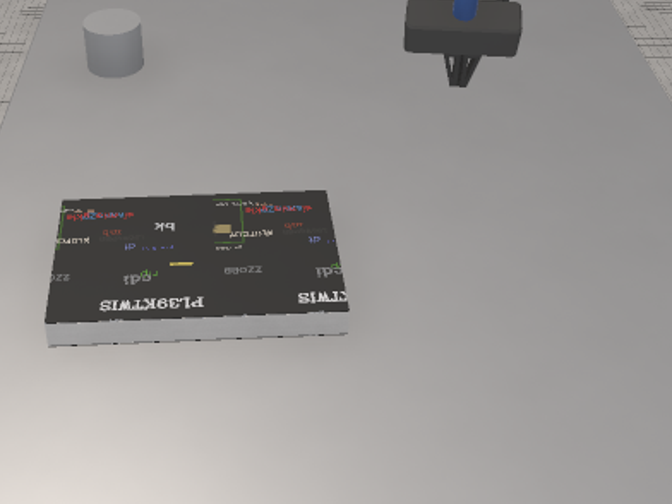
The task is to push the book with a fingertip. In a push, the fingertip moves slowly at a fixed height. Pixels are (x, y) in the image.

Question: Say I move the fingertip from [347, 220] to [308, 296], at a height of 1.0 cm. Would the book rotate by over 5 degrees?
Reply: Yes
